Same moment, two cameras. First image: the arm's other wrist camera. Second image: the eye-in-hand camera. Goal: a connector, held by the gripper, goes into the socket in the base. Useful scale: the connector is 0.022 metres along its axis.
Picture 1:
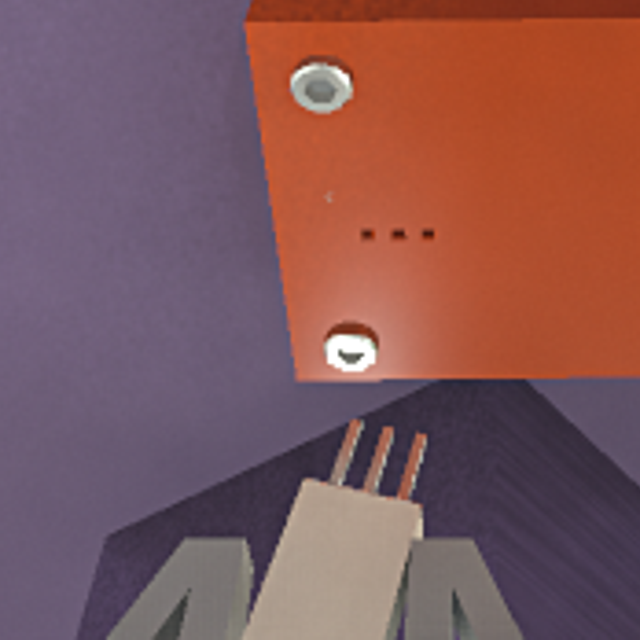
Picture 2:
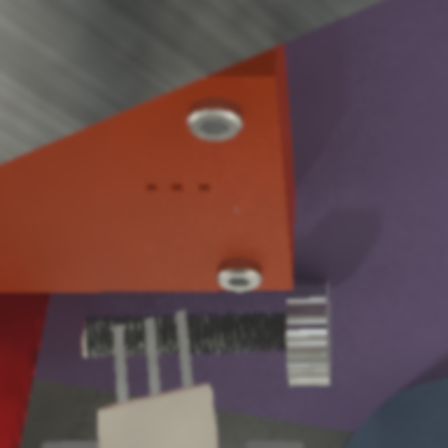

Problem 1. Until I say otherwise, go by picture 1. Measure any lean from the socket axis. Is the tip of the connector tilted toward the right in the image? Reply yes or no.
yes
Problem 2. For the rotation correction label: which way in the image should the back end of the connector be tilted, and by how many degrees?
Right, 12.5°
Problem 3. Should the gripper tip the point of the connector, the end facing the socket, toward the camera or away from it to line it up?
Toward the camera
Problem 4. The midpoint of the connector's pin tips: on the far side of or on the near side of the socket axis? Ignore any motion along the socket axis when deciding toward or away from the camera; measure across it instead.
far side
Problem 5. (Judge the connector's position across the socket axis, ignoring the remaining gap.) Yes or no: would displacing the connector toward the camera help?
Yes
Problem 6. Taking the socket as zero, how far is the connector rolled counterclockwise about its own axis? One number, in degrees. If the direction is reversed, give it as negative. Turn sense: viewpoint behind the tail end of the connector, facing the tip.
-1.0
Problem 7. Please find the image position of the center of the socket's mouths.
(397, 235)
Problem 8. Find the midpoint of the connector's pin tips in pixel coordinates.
(389, 430)
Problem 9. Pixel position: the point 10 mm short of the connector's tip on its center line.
(344, 565)
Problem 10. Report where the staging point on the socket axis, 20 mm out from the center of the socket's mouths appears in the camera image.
(374, 475)
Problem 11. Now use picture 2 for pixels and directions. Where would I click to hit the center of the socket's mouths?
(177, 188)
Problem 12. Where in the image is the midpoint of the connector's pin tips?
(149, 319)
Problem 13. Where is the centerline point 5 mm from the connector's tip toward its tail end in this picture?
(155, 387)
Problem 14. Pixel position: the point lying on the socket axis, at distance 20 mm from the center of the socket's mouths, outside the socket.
(149, 427)
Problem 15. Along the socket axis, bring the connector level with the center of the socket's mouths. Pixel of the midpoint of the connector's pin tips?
(169, 162)
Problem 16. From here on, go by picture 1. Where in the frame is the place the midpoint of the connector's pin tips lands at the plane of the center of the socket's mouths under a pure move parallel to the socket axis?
(403, 274)
